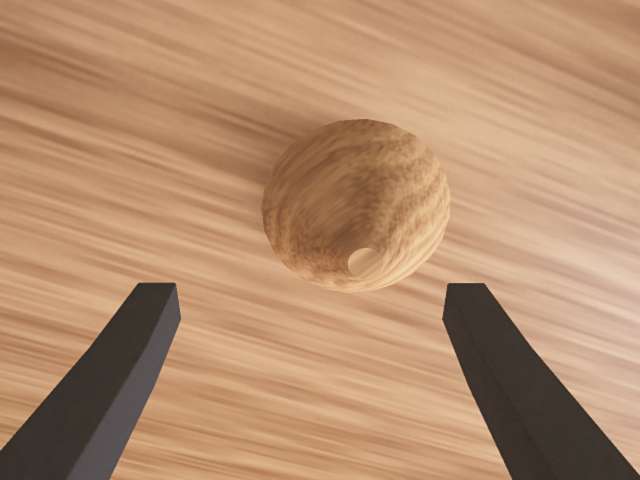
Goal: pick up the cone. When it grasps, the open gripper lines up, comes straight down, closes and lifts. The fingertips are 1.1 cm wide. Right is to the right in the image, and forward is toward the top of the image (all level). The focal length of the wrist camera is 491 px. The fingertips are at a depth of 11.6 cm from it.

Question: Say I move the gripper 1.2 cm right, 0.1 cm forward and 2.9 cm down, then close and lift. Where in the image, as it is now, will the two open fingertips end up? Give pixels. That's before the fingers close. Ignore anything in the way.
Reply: (244, 239) and (462, 240)

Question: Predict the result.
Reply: It slips out of the fingers as they lift.
